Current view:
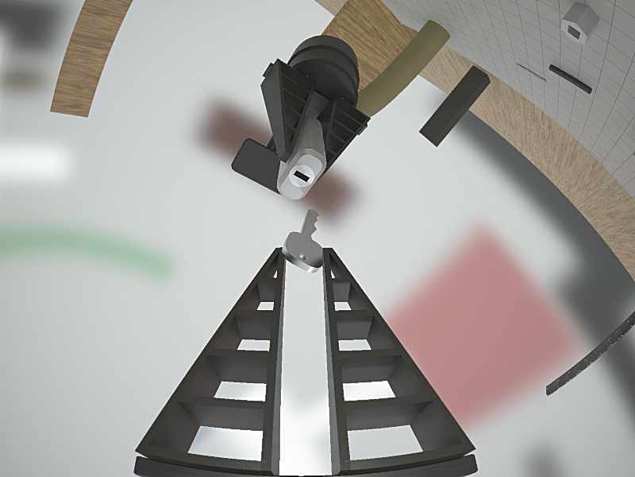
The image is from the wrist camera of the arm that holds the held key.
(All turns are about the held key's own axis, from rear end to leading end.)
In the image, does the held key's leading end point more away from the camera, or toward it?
away
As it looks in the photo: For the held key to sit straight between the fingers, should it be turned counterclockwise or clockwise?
counterclockwise
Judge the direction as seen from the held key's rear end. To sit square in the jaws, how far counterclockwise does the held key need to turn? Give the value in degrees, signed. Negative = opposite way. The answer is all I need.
29
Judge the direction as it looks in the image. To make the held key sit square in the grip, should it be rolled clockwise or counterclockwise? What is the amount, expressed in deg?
29° counterclockwise
